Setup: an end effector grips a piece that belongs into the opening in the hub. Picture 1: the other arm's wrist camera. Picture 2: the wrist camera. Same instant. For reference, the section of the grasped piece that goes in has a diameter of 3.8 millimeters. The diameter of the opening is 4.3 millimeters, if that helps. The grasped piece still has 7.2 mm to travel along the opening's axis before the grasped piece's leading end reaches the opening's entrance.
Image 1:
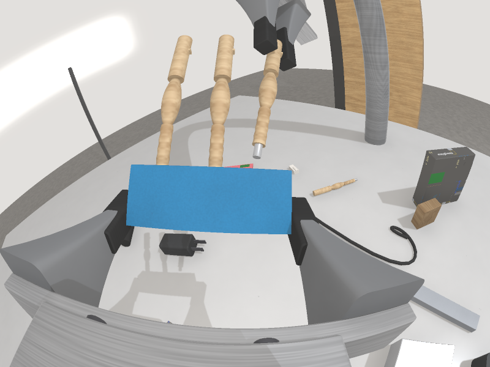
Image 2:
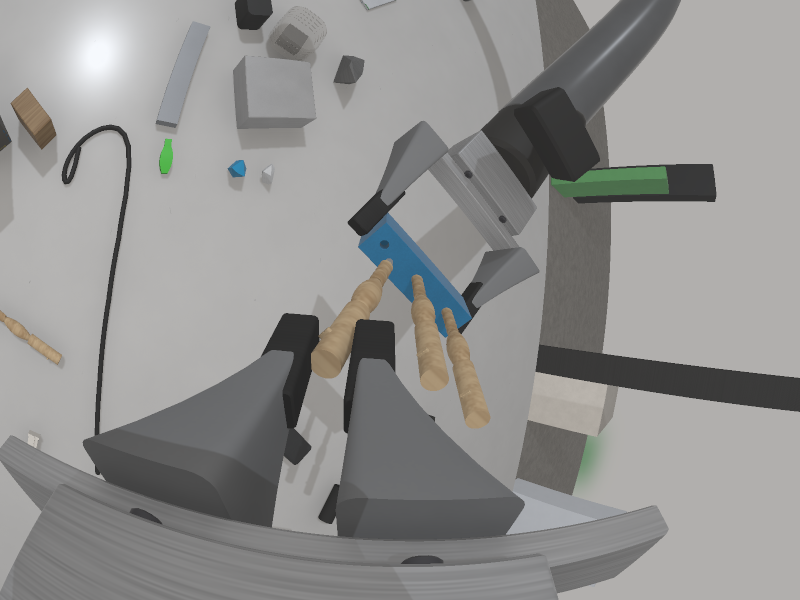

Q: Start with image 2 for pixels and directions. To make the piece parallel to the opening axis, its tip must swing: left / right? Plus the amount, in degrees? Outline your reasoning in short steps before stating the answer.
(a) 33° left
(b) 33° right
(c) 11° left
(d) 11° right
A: Tip at [389, 262]
50 mm back along its center line: [358, 309]
If it were straight, that would be at [388, 315]
The difference has a component of 30.3 px left
At about 3.14 px/mm, that's 30.3 / 3.14 = 9.6 mm
Its back end leans asin(9.6 / 50) = 11° that way, so its tip points right
=> c
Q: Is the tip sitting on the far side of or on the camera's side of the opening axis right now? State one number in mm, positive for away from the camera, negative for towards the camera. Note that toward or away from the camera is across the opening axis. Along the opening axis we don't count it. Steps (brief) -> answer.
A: Image 2: tip at [389, 262], opening at [384, 244]
Image 1: tip at [256, 157], opening at [270, 173]
Let g be the gap along the axis, d the offset away from image 2's camera, and s the offset to the right in image 2
s ≈ 2.4 mm
In image 2 it looks 7.6 mm out along the axis: 0.29 g + 0.96 d - 0.02 s = 7.6
In image 1 it looks 6.8 mm out along the axis: 0.98 g - 0.11 d + 0.16 s = 6.8
Solving: g = 7.2 mm, d = 5.8 mm
=> +5.8
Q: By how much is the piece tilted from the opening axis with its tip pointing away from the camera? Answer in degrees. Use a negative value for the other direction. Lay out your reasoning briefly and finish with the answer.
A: Tip at [389, 262]
50 mm back along its center line: [358, 309]
If it were straight, that would be at [388, 315]
The difference has a component of 3.5 px towards the camera
At about 2.77 px/mm, that's 3.5 / 2.77 = 1.3 mm
Its back end leans asin(1.3 / 50) = 1° that way, so its tip points away from the camera
=> +1
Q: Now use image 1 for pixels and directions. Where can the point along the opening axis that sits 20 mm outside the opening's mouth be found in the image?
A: [270, 129]
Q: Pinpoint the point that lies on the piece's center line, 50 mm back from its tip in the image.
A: [270, 76]
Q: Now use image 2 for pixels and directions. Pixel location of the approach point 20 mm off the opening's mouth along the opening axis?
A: [383, 259]
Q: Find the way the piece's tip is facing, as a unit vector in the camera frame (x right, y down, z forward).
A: [0.17, -0.40, 0.90]
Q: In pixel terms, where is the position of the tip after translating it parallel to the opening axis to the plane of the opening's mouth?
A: [389, 256]
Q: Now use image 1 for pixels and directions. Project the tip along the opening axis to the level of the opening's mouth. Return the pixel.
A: [256, 173]
